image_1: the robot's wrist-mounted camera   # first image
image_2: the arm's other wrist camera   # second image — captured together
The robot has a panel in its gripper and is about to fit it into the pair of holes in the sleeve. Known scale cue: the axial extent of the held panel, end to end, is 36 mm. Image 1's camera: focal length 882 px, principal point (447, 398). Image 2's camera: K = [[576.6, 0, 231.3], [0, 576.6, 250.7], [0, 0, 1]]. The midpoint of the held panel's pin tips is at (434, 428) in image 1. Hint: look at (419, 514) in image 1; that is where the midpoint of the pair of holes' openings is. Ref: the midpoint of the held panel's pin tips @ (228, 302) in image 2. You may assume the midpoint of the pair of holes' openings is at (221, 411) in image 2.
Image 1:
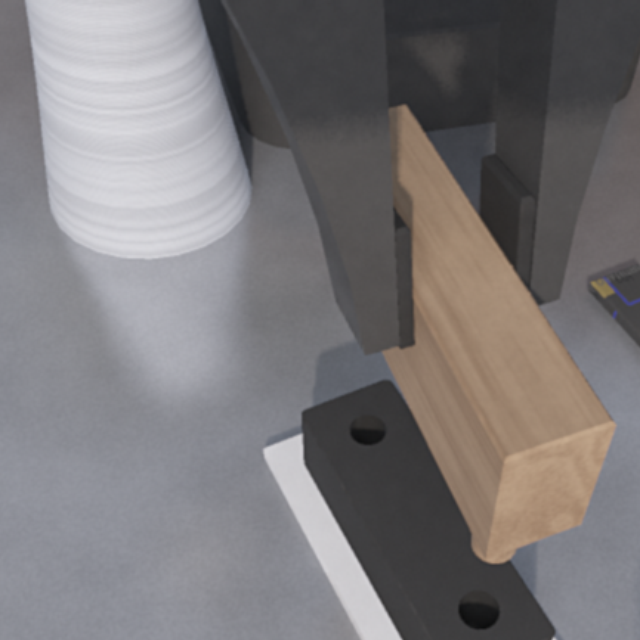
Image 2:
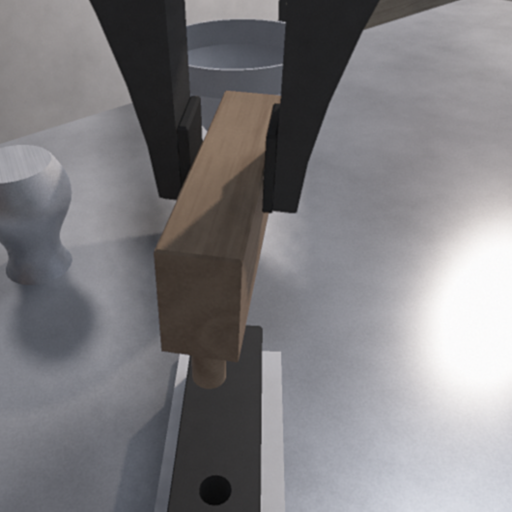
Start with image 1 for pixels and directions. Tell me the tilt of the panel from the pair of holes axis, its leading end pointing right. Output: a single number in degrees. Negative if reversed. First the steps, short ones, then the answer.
Leading end at (434, 428)
30 mm back along its center line: (444, 287)
If it were straight, that would be at (456, 288)
The difference has a component of 12.0 px left
At about 8.14 px/mm, that's 12.0 / 8.14 = 1.5 mm
Its back end leans asin(1.5 / 30) = 3° that way, so its leading end points right
Answer: +3

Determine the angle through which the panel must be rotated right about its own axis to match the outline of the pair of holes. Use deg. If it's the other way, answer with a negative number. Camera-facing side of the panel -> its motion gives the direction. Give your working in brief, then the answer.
Across its leading end, its midline runs from (415, 434) to (453, 422)
Matched to the pair of holes, that would run from (416, 435) to (452, 420)
So it's rolled about 7° left
Answer: +7

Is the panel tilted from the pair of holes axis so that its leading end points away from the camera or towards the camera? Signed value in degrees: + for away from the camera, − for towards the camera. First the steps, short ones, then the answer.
If it were straight, the panel would be seen about 36° from end-on
It's seen about 35° from end-on
Its back end leans 36 - 35 = 1° towards the camera, so its leading end points away from the camera
Answer: +1

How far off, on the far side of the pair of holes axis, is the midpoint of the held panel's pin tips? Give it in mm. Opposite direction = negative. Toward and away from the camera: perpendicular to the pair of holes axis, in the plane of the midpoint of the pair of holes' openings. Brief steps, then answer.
Image 1: leading end at (434, 428), pair of holes at (419, 514)
Image 2: leading end at (228, 302), pair of holes at (221, 411)
Let g be the gap along the axis, d the offset away from image 1's camera, and s the offset to the right in image 1
s ≈ 0.2 mm
In image 1 it looks 13.0 mm out along the axis: 0.5 g + 0.87 d = 13.0
In image 2 it looks 22.8 mm out along the axis: 0.61 g - 0.58 d + 0.54 s = 22.8
Solving: g = 33.2 mm, d = -4.2 mm
Answer: -4.2
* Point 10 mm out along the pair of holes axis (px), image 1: (424, 485)
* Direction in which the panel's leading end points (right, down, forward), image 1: [-0.05, 0.60, 0.80]
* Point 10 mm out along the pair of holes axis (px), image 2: (220, 385)
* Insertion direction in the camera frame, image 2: [0.02, 0.80, 0.60]
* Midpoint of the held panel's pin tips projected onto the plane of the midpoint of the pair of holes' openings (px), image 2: (231, 400)
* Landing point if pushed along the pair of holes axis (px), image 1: (417, 534)

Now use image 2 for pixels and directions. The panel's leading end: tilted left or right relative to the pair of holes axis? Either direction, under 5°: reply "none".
none

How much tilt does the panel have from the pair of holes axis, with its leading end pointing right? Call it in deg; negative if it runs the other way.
-2
